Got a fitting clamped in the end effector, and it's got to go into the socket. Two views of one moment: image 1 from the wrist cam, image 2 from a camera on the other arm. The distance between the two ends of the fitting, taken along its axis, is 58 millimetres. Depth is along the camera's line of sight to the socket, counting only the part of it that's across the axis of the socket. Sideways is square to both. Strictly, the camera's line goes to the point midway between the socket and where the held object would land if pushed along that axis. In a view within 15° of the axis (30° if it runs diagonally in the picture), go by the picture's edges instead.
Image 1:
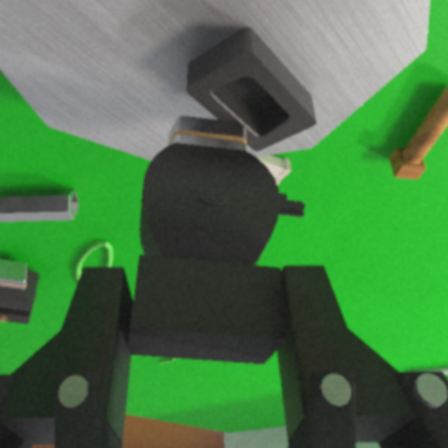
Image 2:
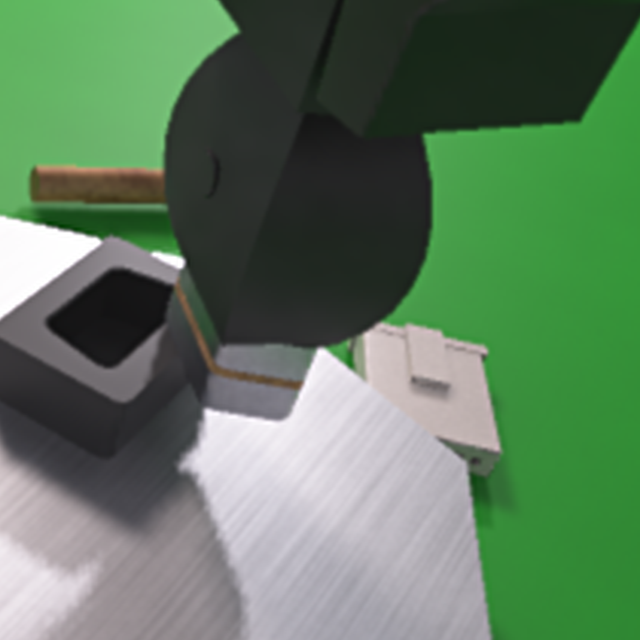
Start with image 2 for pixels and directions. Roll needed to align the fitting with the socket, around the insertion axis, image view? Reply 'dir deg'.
cw 42.2
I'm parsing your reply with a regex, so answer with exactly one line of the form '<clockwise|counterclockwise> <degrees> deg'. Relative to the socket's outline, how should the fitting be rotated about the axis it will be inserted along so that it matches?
clockwise 42.2 deg
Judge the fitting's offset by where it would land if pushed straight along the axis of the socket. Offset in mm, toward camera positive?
5 mm
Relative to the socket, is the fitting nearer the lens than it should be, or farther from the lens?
Nearer
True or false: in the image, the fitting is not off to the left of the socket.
True
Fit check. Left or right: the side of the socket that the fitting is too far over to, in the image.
Right
